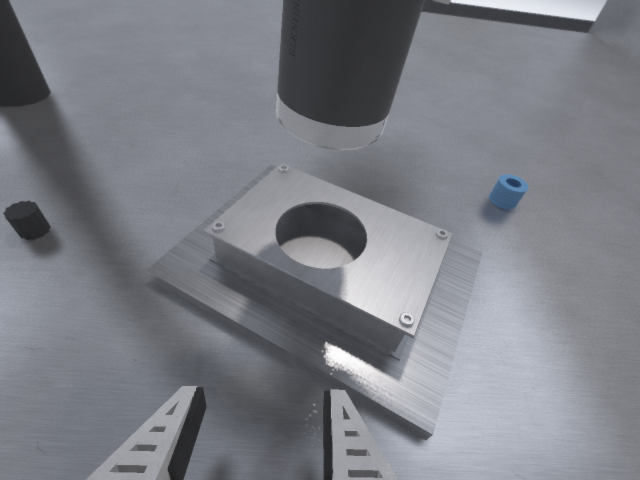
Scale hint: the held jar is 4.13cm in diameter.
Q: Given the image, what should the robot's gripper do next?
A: Tilt the held jar's rear end 3° left, pivoting on its leading end. Move the held jar 3.3 mm right and 3.0 mm to the far side. Then push it straight in.
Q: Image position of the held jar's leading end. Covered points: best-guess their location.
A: (329, 122)
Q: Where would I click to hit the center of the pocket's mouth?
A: (321, 232)
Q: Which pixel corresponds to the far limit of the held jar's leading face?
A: (333, 101)
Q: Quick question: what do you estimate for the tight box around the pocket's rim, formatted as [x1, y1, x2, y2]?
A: [275, 201, 367, 268]
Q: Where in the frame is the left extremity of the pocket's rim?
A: (276, 225)
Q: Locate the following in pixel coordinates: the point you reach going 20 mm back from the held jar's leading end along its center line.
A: (339, 69)
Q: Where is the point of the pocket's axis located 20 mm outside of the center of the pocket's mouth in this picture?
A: (326, 203)
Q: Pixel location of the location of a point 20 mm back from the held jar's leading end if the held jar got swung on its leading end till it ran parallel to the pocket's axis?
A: (336, 68)
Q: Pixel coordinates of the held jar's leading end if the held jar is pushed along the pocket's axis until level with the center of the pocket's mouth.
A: (314, 235)
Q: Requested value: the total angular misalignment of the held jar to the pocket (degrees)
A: 3
